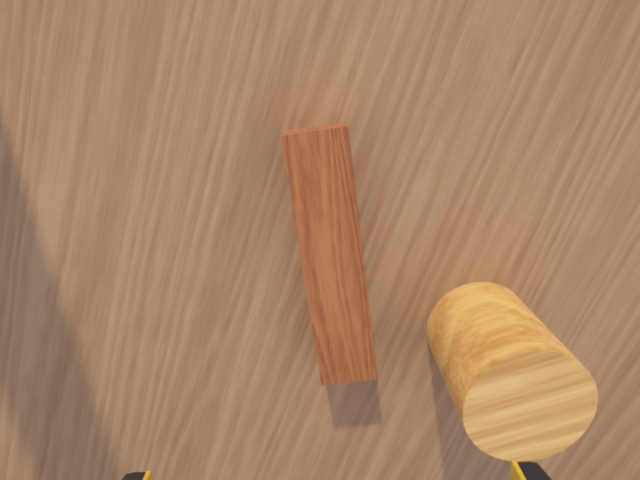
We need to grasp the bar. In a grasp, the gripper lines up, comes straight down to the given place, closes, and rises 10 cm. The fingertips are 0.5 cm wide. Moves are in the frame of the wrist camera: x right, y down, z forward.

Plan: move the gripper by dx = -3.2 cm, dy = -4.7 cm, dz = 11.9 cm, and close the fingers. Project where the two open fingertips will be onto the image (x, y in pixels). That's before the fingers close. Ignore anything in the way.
(177, 264) and (349, 259)

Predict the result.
A finger hits the bar on the way in.

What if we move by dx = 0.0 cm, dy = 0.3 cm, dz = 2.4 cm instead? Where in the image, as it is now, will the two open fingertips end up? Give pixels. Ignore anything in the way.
(182, 447) and (476, 439)
